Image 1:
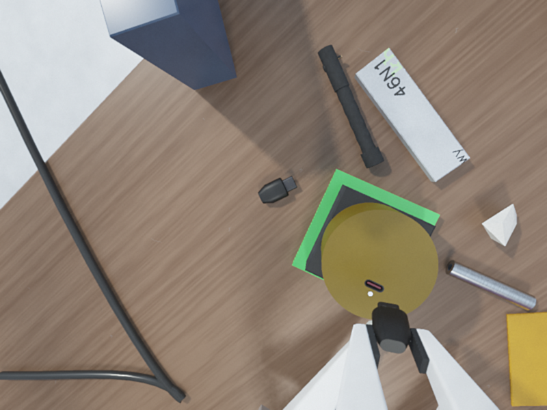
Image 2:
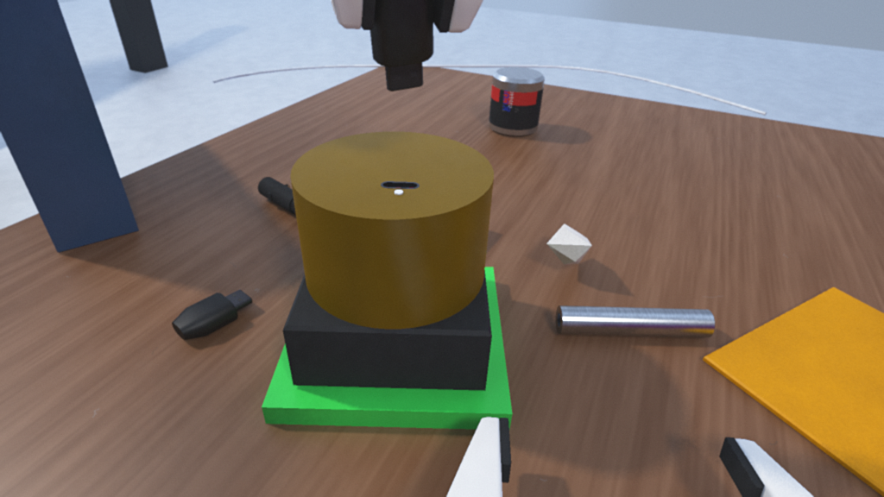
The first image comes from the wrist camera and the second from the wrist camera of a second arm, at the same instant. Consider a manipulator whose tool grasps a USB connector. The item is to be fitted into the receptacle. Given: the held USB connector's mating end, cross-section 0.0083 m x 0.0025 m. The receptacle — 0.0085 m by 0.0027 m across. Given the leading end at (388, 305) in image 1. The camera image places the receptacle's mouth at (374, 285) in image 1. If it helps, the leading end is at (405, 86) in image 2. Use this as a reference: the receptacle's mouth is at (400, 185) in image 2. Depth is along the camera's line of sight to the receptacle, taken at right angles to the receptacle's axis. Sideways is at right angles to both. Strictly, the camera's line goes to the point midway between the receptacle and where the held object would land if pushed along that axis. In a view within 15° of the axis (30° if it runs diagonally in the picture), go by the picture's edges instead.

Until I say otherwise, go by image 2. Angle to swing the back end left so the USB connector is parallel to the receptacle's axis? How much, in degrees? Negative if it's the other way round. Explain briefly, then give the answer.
Leading end at (405, 86)
10 mm back along its center line: (402, 42)
If it were straight, that would be at (404, 39)
The difference has a component of 2.2 px left
At about 4.79 px/mm, that's 2.2 / 4.79 = 0.5 mm
Its back end leans asin(0.5 / 10) = 3° that way, so its leading end points right
Final answer: -3

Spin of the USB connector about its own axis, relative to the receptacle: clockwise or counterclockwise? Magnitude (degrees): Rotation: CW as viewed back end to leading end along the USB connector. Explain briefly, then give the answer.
Across its leading end, its midline runs from (387, 89) to (422, 84)
Matched to the receptacle, that would run from (386, 86) to (423, 87)
So it's rolled about 19° counterclockwise
Final answer: counterclockwise, 19°

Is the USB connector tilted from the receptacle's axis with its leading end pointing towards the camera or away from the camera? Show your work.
If it were straight, the USB connector would be seen about 74° from end-on
It's seen about 61° from end-on
Its back end leans 74 - 61 = 13° towards the camera, so its leading end points away from the camera
Final answer: away

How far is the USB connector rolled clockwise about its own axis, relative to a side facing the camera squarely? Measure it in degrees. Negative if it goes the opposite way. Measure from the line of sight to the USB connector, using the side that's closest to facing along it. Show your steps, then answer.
Across its leading end, its midline runs from (387, 89) to (422, 84)
Square to the camera, that would run from (386, 87) to (423, 86)
So it's rolled about 13° counterclockwise
Final answer: -13
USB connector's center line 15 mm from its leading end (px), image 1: (390, 329)
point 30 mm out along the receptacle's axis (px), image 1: (386, 312)
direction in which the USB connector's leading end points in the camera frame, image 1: [0.24, -0.30, 0.92]
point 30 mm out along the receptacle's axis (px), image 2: (398, 59)
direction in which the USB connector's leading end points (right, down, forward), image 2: [0.00, 0.68, 0.73]
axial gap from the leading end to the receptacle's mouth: 23.8 mm
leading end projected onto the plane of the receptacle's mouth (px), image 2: (405, 183)
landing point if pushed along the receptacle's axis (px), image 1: (378, 285)
